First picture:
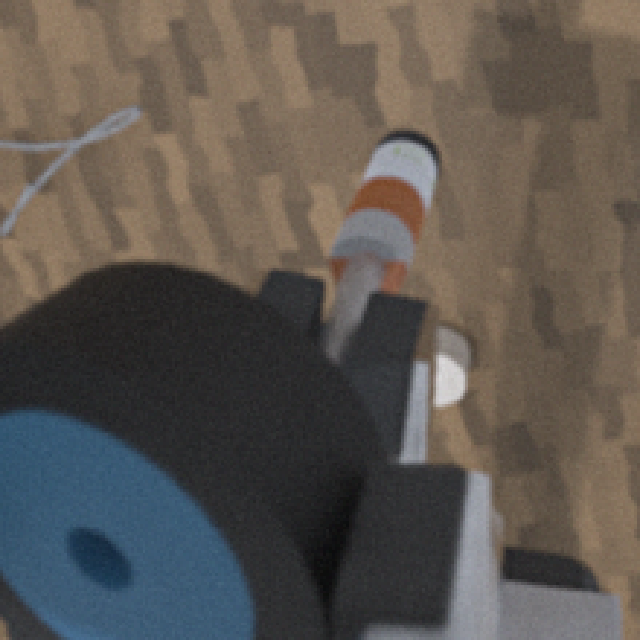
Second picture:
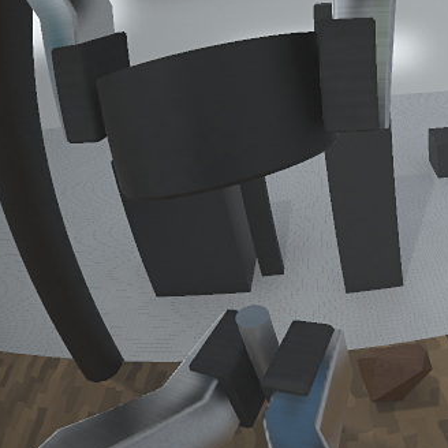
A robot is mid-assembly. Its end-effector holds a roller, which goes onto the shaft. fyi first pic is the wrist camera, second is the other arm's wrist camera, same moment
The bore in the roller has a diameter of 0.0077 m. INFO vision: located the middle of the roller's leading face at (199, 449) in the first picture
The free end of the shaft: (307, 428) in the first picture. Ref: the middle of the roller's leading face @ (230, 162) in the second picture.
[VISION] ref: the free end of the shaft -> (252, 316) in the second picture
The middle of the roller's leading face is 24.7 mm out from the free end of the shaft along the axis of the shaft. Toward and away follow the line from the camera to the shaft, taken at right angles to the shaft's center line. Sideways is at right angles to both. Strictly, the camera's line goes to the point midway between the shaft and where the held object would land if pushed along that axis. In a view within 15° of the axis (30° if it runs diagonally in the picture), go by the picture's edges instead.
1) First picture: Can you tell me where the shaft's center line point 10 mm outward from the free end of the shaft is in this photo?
(290, 476)
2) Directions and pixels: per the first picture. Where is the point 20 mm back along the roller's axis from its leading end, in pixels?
(106, 551)
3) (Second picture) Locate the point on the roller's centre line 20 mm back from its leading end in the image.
(209, 63)
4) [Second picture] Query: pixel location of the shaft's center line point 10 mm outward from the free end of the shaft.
(239, 274)
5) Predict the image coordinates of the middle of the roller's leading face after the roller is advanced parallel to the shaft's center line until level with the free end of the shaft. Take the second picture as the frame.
(253, 264)
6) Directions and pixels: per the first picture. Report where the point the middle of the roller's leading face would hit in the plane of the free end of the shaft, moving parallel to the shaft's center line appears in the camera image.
(259, 326)
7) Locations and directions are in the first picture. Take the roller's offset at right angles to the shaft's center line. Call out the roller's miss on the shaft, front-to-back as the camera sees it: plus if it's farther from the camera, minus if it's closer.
-13.8 mm
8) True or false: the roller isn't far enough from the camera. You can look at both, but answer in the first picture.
True
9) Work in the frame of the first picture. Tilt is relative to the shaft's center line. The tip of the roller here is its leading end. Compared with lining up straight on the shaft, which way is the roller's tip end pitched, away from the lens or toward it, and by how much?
Away from the lens, 4°
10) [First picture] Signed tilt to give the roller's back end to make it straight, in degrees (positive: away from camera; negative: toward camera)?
+4°
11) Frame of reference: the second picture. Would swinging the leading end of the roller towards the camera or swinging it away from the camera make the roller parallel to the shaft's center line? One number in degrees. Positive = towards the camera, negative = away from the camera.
-11
